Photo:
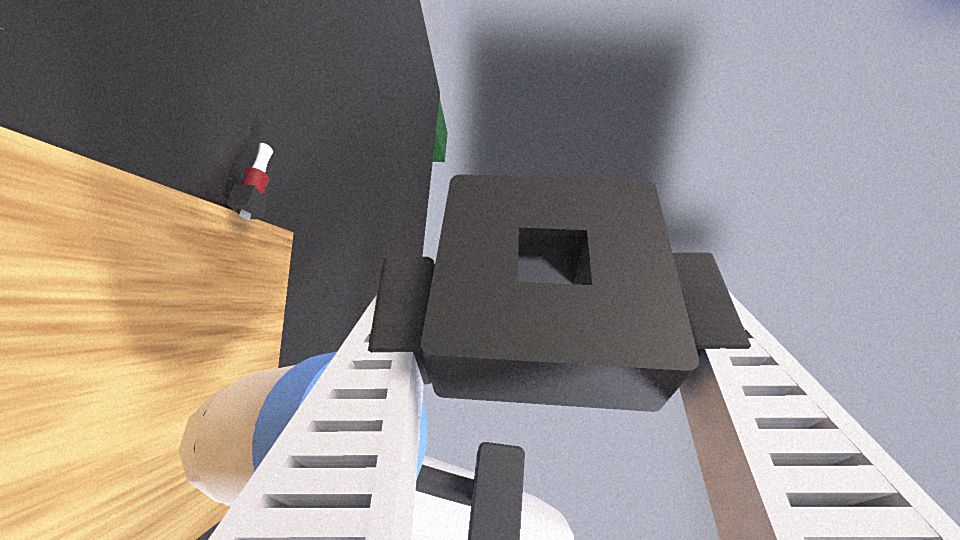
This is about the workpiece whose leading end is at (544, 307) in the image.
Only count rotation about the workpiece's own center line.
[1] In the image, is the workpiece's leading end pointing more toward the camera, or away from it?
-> away
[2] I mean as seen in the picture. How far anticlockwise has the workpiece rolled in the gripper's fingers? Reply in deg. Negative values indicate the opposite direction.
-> -4
